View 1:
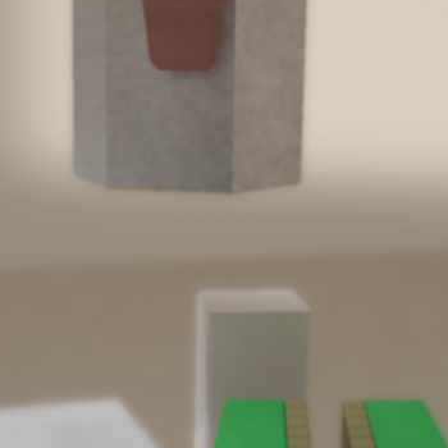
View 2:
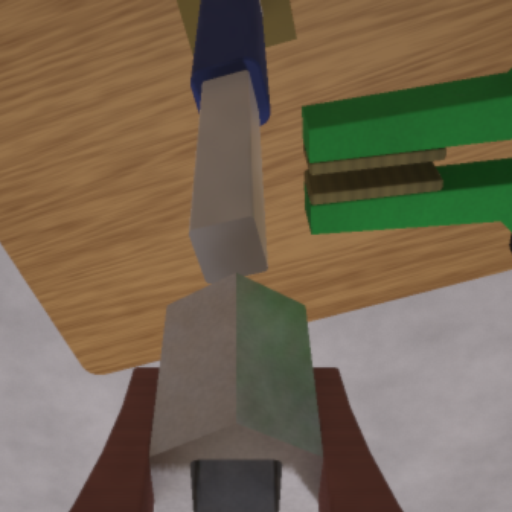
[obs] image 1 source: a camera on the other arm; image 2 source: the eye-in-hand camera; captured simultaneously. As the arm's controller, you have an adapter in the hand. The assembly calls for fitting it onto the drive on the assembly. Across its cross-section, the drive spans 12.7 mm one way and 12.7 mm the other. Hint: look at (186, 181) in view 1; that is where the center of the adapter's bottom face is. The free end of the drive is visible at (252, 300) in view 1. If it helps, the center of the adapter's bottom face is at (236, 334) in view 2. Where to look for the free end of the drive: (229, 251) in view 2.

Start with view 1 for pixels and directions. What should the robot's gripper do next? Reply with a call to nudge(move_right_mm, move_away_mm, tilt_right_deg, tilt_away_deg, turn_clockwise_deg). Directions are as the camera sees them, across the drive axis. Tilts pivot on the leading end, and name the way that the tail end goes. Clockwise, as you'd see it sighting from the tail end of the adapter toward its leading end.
nudge(8.5, 0.3, 0, 0, -15)
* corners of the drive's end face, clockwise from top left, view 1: (196, 290), (292, 289), (312, 311), (207, 312)
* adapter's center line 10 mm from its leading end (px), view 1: (187, 98)
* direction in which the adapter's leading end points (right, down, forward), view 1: [-0.03, 0.98, 0.19]
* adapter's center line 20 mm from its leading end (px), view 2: (236, 414)
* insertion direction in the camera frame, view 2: [0.00, -0.68, 0.74]
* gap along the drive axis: 15 mm
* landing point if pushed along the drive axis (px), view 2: (236, 286)
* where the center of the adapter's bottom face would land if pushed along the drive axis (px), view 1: (184, 299)
